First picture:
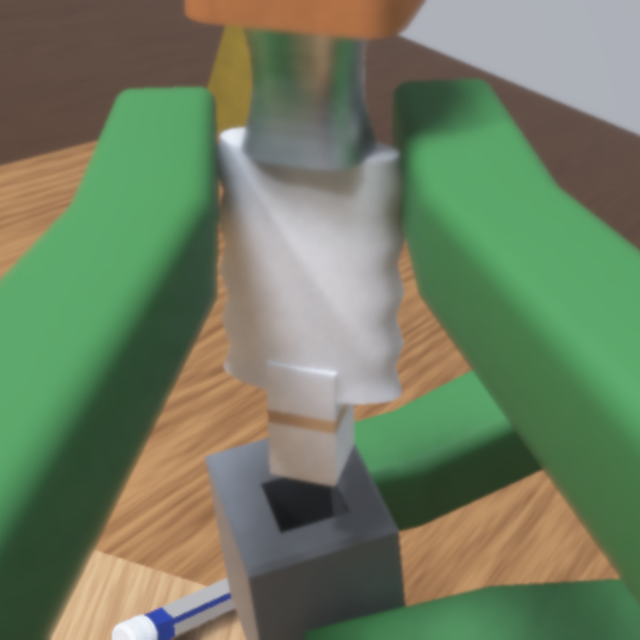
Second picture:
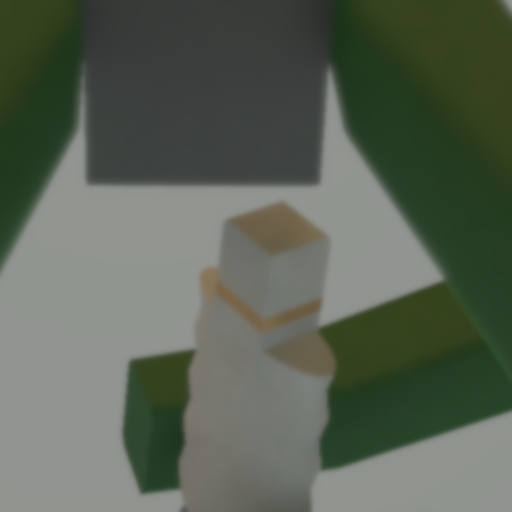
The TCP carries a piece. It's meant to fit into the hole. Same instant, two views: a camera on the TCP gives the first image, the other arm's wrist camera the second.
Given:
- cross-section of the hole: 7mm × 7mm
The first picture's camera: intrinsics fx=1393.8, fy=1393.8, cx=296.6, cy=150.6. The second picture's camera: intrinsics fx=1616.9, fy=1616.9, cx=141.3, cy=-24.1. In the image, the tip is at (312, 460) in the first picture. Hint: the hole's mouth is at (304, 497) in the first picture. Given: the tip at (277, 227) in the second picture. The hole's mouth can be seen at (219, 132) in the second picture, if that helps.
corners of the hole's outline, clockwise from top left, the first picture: (260, 483), (327, 463), (350, 512), (280, 533)
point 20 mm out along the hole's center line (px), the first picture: (282, 337)
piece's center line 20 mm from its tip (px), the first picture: (310, 269)
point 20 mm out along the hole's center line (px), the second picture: (213, 326)
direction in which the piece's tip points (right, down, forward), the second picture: [0.08, -0.90, -0.42]
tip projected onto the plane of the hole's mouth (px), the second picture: (282, 133)
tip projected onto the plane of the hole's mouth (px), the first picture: (321, 532)
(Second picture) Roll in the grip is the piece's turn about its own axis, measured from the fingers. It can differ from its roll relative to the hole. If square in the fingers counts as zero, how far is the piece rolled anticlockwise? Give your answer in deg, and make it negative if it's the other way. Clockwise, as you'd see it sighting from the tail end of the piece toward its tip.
-20.0
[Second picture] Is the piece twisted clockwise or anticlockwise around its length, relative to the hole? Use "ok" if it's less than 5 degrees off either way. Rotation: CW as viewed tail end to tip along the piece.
clockwise
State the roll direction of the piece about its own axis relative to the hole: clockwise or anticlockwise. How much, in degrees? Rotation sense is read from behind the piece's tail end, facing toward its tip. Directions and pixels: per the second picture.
34.3 degrees clockwise
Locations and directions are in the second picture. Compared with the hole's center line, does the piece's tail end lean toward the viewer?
yes
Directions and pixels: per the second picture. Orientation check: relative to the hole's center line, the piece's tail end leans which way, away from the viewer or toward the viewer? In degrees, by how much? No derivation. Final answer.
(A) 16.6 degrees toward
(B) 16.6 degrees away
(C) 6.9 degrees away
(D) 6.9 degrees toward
D
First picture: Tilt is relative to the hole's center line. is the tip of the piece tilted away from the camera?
no
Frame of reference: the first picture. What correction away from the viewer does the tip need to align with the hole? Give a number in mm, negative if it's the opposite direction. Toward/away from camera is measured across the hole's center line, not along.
4.7
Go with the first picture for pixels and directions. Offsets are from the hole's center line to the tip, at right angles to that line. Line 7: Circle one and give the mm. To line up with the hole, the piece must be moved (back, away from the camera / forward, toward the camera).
Back, away from the camera, 4.7 mm
